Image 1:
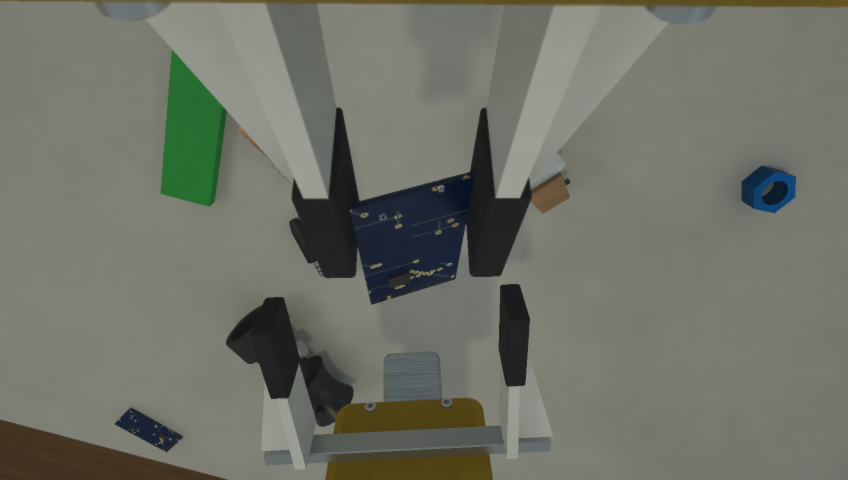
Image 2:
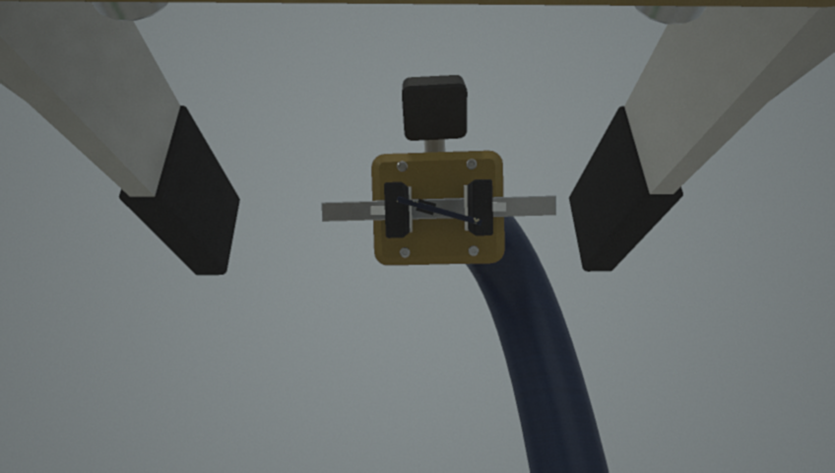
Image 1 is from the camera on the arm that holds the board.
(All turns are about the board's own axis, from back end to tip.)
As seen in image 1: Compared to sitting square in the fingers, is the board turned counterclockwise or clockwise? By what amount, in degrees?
Counterclockwise, 17°
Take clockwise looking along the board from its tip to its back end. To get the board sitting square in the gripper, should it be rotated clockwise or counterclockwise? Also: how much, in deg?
Counterclockwise, 17°
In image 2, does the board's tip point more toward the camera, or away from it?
Toward
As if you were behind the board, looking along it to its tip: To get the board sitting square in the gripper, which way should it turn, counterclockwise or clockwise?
Clockwise
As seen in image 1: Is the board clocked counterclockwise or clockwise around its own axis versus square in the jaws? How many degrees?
Counterclockwise, 17°
